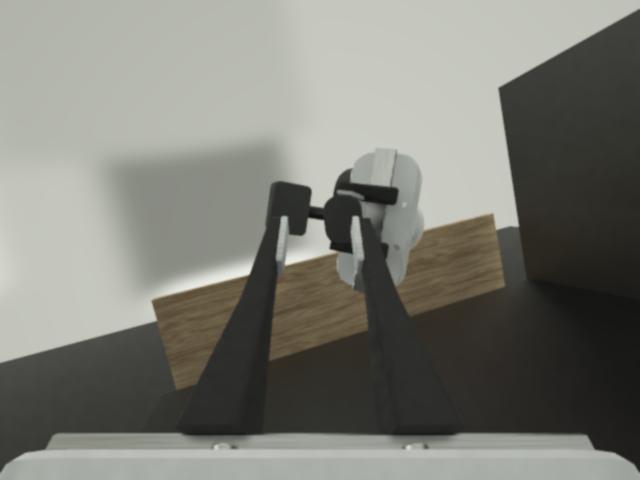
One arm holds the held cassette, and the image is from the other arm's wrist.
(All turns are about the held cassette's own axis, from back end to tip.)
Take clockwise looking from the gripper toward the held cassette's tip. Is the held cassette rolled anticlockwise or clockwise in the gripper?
Clockwise
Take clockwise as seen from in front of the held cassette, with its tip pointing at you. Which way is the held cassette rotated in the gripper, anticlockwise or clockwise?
Anticlockwise
